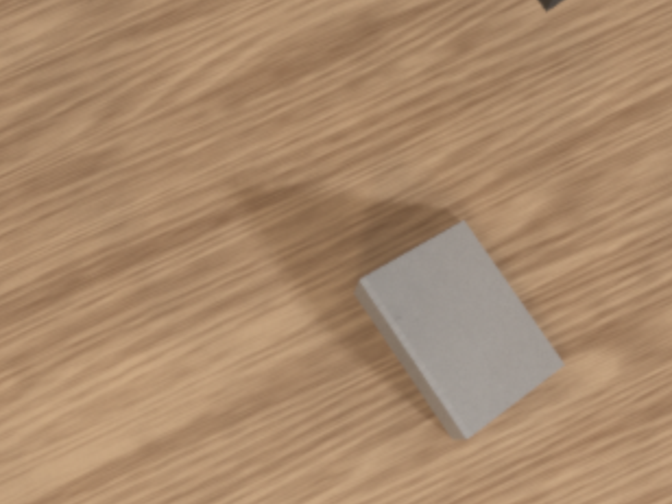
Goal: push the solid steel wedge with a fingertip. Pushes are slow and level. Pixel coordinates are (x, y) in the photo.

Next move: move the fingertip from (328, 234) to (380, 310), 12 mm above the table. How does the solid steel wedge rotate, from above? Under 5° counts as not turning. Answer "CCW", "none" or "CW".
CCW
